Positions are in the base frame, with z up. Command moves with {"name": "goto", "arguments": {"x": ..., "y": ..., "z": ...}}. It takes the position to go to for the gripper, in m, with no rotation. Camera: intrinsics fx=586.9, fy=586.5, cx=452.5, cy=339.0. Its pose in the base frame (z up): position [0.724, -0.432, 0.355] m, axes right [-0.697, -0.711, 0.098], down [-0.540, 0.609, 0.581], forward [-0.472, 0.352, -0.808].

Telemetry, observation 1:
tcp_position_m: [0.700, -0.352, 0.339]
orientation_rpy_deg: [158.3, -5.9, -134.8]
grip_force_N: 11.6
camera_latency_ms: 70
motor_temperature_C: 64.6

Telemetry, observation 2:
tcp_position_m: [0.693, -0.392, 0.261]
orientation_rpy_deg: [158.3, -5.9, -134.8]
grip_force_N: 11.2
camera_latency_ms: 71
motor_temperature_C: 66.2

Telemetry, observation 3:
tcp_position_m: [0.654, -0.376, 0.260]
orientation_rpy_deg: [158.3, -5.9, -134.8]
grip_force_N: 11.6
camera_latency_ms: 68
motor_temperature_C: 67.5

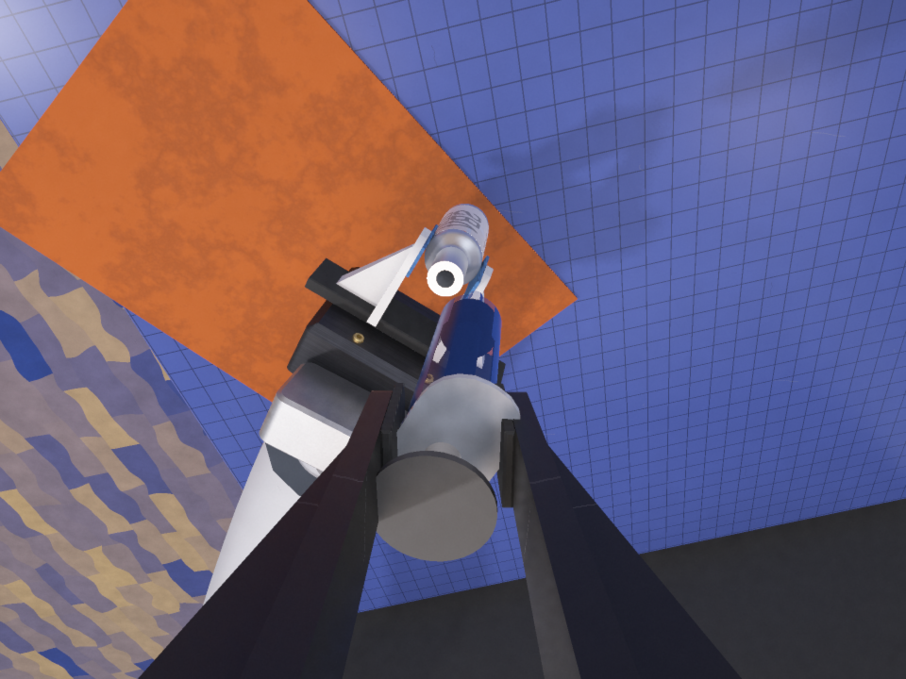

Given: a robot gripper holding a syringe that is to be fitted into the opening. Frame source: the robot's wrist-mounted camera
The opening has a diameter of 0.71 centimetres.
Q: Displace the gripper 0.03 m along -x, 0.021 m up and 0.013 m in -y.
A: {"name": "goto", "arguments": {"x": 0.624, "y": -0.389, "z": 0.281}}
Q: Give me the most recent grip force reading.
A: 11.6 N
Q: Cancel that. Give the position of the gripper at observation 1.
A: [0.700, -0.352, 0.339]
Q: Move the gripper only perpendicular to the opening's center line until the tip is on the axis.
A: {"name": "goto", "arguments": {"x": 0.662, "y": -0.366, "z": 0.258}}
